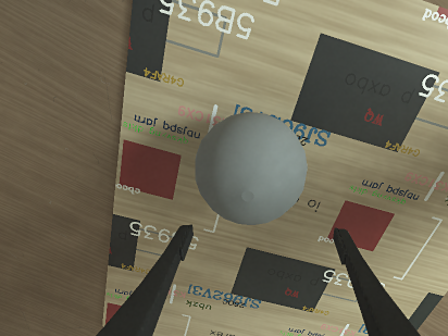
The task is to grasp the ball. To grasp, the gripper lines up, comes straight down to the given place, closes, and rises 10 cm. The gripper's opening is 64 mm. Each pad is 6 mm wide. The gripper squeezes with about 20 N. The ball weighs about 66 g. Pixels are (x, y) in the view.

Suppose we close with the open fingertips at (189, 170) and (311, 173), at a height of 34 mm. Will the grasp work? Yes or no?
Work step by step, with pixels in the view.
Way in: clear.
The fingers overlap it by 25 mm from their tips.
Width at the pads: 58 mm
Once gripped, the pads press on it about 10° from head-on.
Weight: about 66 g
Center of mass: (251, 168), 0 mm horizontally from the middle of where it's gripped
The pads can hold that.
Answer: Yes
